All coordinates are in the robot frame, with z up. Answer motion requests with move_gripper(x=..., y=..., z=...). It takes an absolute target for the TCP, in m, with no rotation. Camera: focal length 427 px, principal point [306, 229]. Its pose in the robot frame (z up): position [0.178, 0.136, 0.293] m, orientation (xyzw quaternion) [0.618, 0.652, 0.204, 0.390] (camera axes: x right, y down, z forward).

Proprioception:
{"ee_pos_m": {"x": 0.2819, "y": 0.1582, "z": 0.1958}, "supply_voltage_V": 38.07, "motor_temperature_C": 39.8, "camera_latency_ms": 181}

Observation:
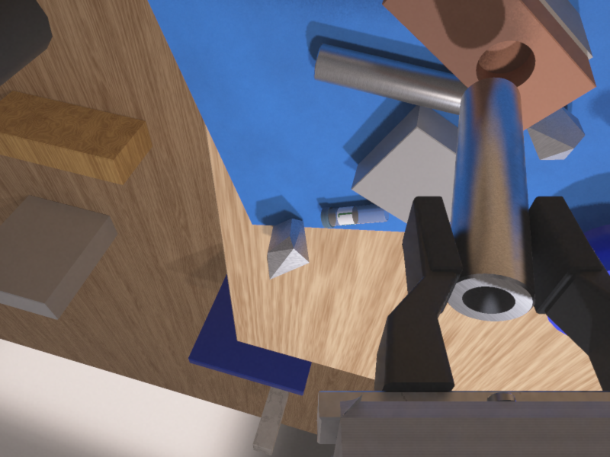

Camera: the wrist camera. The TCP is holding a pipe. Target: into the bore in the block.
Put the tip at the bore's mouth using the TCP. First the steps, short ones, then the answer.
Now at {"x": 0.2819, "y": 0.1582, "z": 0.1958}
Move by {"x": -0.0012, "y": 0.0062, "z": -0.0271}
x: 0.2819 - 0.0012 = 0.2807
y: 0.1582 + 0.0062 = 0.1644
z: 0.1958 - 0.0271 = 0.1687
Final answer: move_gripper(x=0.2807, y=0.1644, z=0.1687)
